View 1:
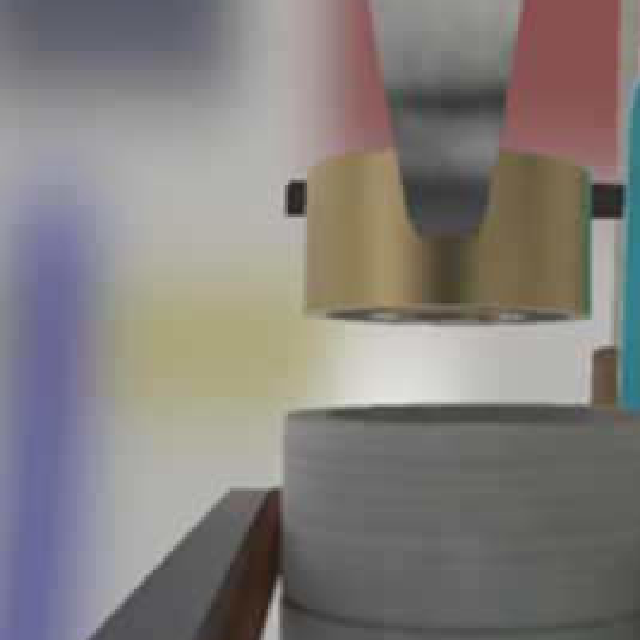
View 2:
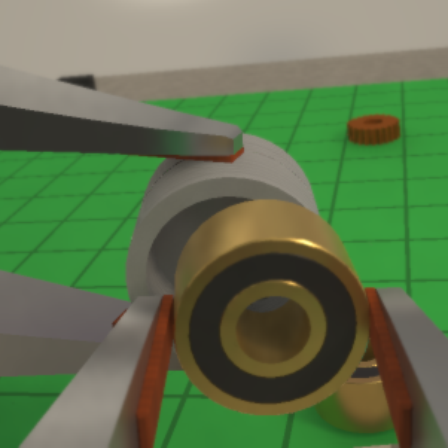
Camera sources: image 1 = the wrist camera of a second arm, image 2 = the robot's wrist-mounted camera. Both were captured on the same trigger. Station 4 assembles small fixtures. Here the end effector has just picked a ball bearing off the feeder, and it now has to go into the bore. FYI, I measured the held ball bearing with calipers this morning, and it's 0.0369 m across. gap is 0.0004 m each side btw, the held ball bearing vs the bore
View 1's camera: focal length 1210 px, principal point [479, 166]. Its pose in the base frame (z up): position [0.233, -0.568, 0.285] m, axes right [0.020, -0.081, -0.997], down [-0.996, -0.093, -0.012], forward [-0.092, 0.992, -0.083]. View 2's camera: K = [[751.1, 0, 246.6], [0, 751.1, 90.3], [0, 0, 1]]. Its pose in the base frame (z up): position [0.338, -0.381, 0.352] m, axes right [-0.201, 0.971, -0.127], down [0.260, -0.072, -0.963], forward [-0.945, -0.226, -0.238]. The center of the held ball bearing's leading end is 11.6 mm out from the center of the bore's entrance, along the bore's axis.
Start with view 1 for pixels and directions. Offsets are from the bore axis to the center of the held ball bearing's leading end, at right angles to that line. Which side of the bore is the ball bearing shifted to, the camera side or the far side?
The far side, 7.3 mm.
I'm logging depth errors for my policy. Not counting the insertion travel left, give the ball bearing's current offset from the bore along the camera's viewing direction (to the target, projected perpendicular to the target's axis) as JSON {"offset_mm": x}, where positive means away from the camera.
{"offset_mm": 7.3}
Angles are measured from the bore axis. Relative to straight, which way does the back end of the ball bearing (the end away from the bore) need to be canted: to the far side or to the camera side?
Camera side
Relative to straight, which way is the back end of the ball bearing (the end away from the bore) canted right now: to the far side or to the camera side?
Far side
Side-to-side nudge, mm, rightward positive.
3.9 mm
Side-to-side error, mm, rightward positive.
-3.9 mm
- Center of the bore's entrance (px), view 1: [479, 413]
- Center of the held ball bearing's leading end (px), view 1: [448, 316]
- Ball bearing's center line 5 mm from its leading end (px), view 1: [448, 277]
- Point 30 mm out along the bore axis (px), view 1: [479, 166]
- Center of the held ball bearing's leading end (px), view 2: [263, 282]
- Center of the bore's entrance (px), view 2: [229, 274]
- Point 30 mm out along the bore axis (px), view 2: [230, 351]
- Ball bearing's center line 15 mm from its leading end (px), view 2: [271, 320]
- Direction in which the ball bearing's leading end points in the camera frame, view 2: [-0.08, -0.24, 0.97]
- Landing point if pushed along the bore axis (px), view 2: [260, 256]
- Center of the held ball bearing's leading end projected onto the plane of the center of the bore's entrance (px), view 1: [447, 409]
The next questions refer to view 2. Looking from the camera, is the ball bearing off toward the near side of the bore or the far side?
Near side
